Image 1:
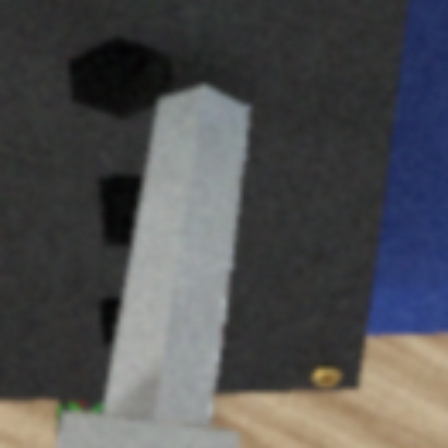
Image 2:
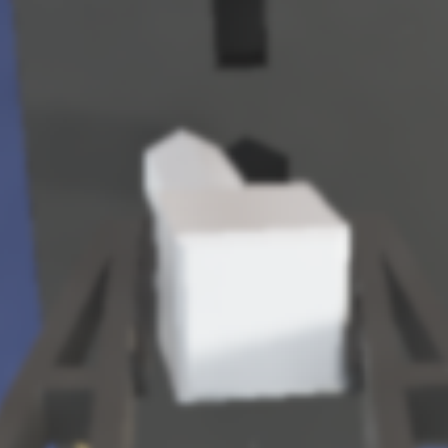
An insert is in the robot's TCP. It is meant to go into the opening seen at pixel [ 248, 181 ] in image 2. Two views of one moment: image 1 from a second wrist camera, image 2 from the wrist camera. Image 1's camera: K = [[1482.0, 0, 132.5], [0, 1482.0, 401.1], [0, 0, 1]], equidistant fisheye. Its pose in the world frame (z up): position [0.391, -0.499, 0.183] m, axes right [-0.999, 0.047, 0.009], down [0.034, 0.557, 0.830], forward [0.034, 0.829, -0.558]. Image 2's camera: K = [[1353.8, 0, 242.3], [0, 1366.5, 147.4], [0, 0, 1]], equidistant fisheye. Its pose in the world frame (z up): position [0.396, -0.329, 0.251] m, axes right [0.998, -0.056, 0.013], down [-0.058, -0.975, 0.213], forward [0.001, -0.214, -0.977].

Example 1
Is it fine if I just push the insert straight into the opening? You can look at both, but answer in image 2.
No. Swing the insert's back end 8° left, pivoting on its tip. Twist it 3° counterclockwise, as seen from its back end. Move the insert 9.7 mm right and 2.6 mm toward the bottom of the picture. Then guide it straight in.
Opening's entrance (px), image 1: (121, 78)
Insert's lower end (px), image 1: (203, 121)
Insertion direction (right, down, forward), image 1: [-0.01, -0.83, 0.56]
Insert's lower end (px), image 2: (182, 171)
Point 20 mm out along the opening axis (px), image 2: (251, 217)
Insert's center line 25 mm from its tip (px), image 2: (205, 213)
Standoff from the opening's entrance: 4.5 mm
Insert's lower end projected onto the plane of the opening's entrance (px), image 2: (183, 164)
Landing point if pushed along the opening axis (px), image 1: (201, 95)
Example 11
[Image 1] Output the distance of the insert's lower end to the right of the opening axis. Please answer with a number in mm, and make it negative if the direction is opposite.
9.5
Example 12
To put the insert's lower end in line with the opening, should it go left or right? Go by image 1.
Left
